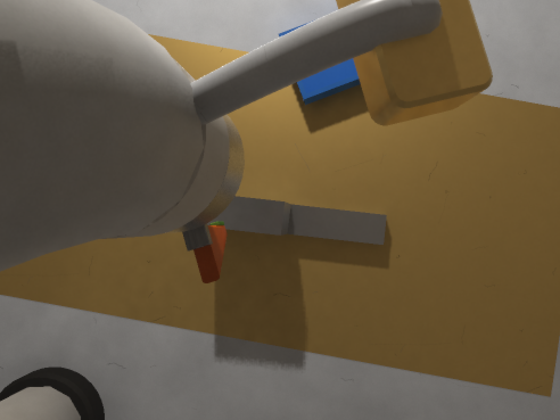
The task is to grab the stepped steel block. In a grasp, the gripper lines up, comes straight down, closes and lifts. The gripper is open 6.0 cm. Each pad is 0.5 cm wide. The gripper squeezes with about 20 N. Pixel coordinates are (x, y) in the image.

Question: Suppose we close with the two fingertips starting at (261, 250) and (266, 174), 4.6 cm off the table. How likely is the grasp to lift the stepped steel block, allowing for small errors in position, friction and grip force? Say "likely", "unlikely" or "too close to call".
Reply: likely
